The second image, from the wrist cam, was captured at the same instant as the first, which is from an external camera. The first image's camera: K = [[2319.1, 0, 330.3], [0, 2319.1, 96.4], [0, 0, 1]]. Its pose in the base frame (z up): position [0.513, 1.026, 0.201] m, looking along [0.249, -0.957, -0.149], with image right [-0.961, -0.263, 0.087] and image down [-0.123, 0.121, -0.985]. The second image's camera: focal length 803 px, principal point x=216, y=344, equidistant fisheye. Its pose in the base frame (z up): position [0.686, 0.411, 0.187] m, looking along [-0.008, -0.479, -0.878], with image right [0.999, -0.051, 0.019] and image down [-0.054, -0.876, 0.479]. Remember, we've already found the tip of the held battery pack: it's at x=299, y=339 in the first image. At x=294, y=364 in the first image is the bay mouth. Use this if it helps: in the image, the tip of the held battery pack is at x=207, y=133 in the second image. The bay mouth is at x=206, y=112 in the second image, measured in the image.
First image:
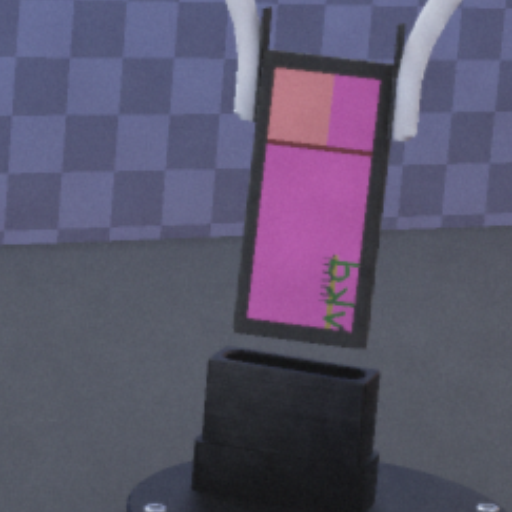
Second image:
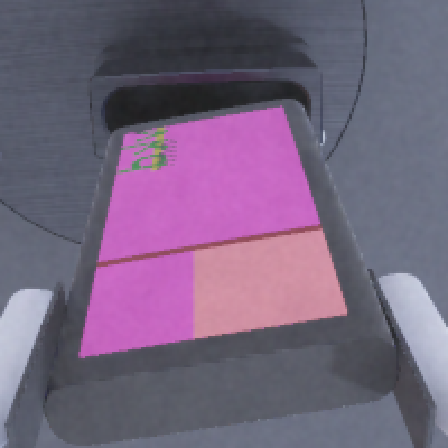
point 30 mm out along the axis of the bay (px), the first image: x=303, y=266
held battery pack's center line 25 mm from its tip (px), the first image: x=308, y=256
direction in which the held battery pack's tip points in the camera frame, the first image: [-0.11, 0.99, 0.04]
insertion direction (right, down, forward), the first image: [-0.09, 0.99, 0.15]
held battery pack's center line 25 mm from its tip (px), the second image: x=209, y=181
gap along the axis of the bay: 7.0 mm
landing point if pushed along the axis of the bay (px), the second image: x=207, y=125
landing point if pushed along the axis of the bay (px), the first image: x=297, y=362
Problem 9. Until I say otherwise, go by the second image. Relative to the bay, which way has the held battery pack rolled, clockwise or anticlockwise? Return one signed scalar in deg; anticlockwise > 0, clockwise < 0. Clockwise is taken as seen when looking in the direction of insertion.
+8.1
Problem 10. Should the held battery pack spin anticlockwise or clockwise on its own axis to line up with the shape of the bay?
clockwise
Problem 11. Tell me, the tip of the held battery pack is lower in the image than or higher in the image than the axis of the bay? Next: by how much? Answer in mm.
2.9 mm lower
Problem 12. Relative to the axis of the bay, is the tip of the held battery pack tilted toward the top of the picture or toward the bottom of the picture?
up
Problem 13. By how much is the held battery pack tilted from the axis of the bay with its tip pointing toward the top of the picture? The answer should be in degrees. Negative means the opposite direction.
+6.3
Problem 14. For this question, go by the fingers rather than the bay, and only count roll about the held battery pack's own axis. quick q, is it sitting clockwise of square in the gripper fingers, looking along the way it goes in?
no
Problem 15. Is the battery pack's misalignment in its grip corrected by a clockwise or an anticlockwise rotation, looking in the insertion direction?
Clockwise
